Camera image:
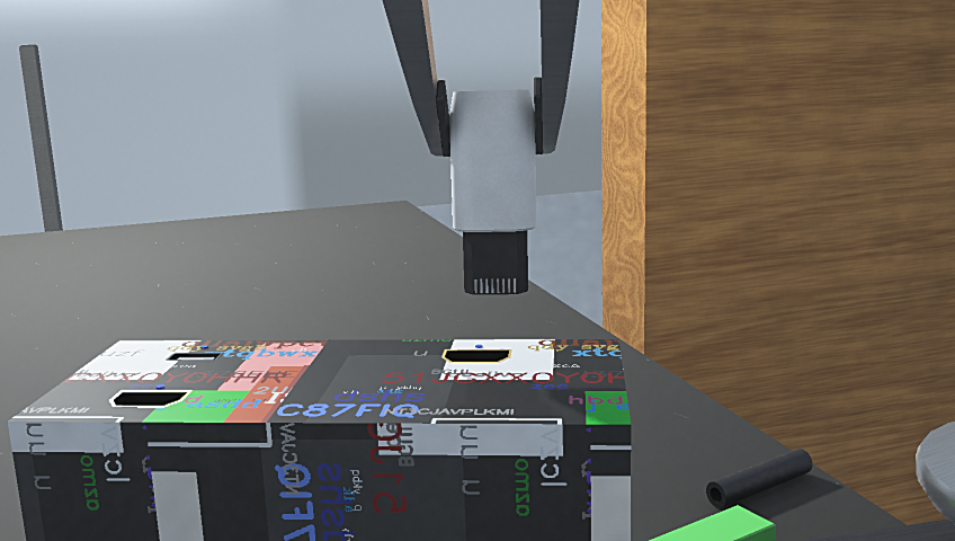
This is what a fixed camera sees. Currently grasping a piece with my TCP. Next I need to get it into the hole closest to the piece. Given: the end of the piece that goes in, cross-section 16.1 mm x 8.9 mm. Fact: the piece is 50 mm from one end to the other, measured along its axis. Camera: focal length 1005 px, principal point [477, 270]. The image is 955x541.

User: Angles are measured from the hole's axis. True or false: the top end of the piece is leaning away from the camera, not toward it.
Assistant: True
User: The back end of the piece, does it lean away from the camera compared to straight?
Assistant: Yes
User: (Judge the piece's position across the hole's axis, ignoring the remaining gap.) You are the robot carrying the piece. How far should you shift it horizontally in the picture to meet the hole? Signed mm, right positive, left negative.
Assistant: -5.6 mm
